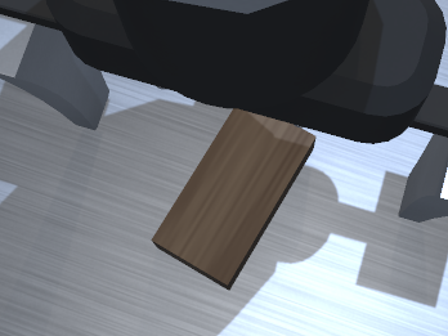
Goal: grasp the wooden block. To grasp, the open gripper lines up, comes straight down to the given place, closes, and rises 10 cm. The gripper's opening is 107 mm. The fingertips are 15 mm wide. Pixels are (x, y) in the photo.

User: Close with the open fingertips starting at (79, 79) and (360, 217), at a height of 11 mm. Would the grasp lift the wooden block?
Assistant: Yes.
